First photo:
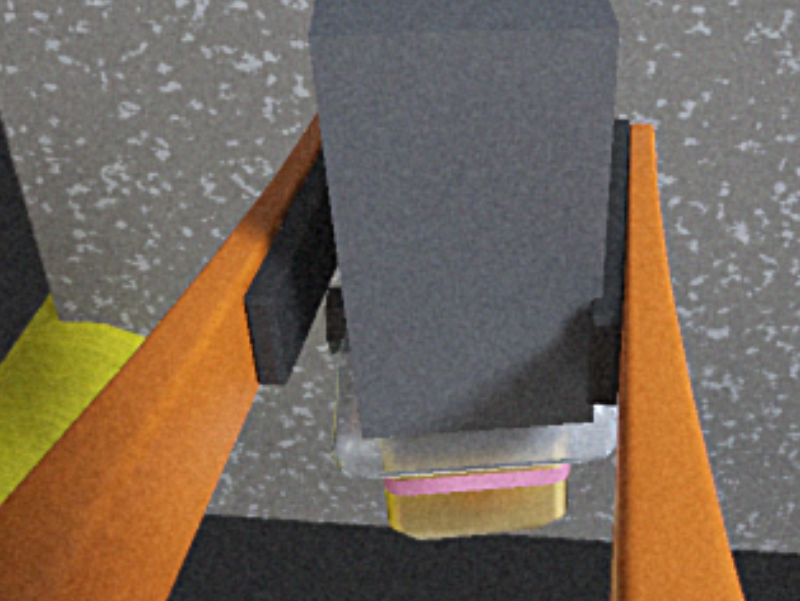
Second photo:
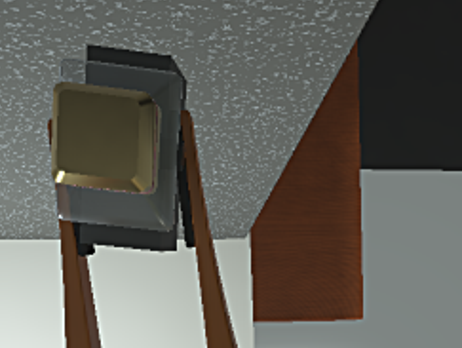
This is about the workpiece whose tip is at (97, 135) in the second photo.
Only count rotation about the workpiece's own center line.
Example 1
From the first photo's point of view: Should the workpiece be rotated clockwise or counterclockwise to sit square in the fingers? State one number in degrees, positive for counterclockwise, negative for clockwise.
-11
